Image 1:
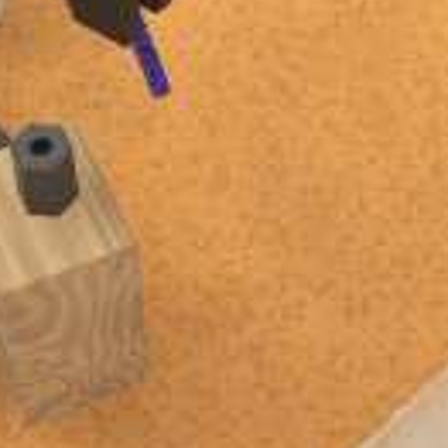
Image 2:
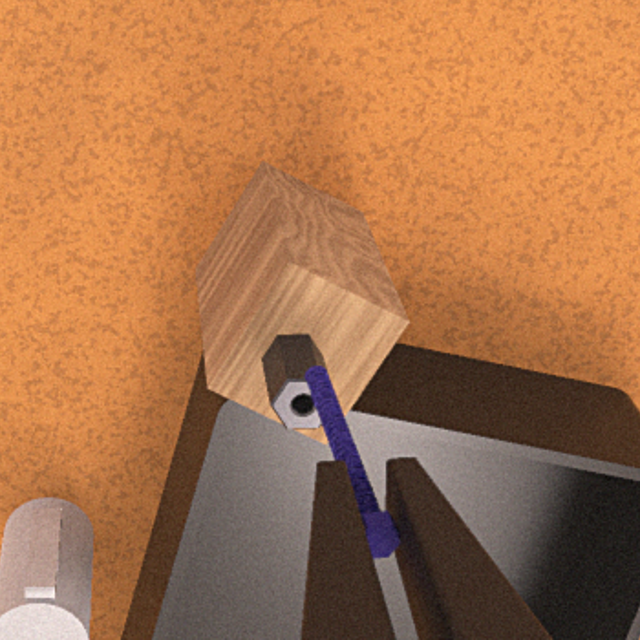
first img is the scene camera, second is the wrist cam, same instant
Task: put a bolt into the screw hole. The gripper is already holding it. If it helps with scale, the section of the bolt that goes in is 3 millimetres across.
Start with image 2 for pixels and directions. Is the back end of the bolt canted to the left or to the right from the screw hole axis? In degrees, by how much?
5 deg right

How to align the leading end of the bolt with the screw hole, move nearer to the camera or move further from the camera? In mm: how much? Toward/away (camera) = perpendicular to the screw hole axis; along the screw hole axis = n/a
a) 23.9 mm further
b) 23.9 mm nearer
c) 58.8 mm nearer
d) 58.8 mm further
a

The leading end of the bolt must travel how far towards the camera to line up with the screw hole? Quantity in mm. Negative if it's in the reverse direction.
-23.9

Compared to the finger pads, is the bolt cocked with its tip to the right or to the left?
left

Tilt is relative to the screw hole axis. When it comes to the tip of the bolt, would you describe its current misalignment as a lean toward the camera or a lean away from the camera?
Toward

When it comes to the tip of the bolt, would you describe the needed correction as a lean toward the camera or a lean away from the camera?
Away

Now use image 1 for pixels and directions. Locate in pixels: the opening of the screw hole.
(40,145)

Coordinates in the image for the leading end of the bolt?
(161,90)

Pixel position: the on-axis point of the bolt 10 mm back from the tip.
(143,47)

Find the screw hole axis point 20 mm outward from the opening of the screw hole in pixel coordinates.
(28,63)

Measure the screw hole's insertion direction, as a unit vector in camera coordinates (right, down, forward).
[0.04, 0.74, 0.68]

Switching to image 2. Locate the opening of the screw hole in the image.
(303,405)

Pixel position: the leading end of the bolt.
(315,374)

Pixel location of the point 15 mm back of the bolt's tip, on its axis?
(350,467)

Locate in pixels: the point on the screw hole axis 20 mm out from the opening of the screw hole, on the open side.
(324,494)

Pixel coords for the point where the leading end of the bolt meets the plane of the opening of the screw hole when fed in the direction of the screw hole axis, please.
(287,265)

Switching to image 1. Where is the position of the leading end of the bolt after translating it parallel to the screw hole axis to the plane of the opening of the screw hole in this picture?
(171,205)

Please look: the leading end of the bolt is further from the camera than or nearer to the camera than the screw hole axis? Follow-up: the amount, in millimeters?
14.7 mm nearer

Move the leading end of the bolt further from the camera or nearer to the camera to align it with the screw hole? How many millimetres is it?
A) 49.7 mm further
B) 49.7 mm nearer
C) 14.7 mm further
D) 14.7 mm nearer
C
